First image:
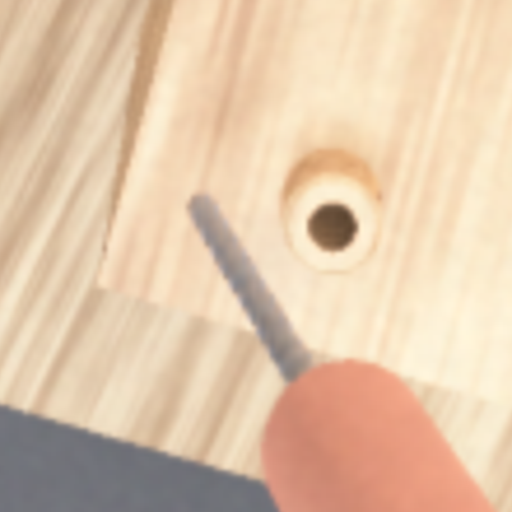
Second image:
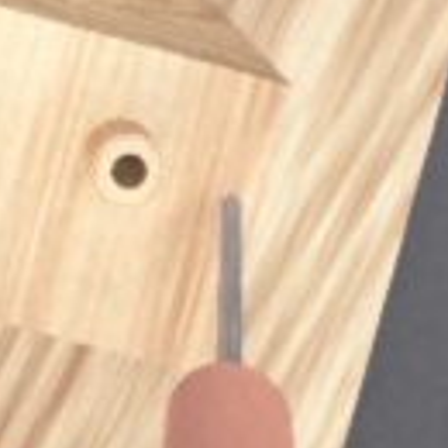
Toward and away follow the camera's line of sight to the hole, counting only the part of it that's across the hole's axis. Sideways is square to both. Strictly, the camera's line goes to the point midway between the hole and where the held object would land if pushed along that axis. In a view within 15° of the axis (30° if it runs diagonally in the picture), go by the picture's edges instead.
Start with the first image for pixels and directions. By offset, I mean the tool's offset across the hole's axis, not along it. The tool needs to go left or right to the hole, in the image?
Right

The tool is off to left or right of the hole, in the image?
Left

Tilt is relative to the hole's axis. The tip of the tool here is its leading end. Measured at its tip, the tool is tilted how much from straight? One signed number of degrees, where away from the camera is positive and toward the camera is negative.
+4°

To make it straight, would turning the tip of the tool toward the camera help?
Yes

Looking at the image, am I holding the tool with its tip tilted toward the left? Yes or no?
Yes

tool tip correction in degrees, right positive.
12

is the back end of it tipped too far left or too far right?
right

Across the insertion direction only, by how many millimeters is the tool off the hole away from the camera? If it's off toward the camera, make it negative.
-1.7 mm
